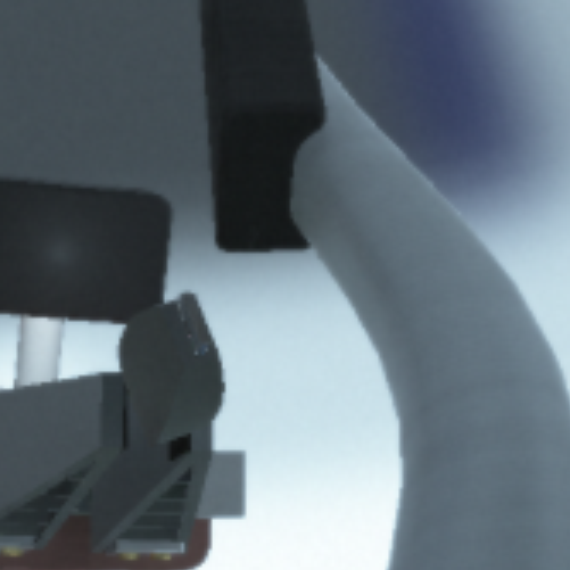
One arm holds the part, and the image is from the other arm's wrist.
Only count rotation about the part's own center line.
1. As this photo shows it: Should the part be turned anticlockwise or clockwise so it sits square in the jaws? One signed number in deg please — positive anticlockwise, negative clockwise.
-21
